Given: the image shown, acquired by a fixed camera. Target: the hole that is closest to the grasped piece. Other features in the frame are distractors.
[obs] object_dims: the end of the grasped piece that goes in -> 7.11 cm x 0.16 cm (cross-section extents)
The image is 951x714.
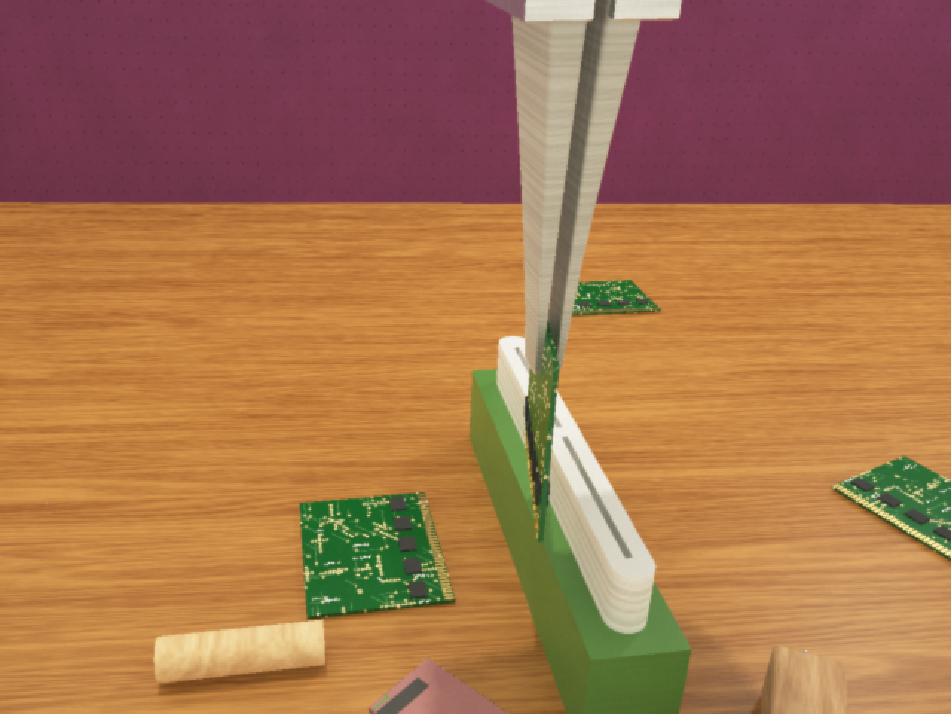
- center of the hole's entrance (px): (593, 490)
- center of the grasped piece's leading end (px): (532, 482)
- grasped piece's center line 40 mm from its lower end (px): (542, 369)
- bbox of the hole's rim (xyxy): [561, 436, 632, 557]
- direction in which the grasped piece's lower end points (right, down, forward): [-0.05, 0.93, 0.36]
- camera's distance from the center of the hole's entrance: 31.1 cm
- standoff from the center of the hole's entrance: 8.8 mm
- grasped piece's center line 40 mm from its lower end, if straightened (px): (541, 374)
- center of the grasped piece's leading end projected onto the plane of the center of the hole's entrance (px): (530, 504)

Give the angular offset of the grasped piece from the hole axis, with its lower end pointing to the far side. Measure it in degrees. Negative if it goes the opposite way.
-5

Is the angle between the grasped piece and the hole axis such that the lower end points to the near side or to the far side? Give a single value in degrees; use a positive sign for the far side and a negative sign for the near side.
-5

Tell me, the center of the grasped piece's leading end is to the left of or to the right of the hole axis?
left

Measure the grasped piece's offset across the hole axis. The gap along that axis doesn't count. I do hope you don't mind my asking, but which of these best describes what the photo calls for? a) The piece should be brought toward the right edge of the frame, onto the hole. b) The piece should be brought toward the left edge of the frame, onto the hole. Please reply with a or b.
a

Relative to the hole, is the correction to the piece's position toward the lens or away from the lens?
Away from the lens

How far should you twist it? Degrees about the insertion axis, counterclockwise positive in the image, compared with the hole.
+11

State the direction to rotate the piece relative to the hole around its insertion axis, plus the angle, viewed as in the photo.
counterclockwise, 11°

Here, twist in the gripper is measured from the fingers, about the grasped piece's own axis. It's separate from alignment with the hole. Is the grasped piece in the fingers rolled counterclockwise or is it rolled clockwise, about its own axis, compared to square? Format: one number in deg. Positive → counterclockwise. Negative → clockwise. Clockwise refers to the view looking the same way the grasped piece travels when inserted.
-16
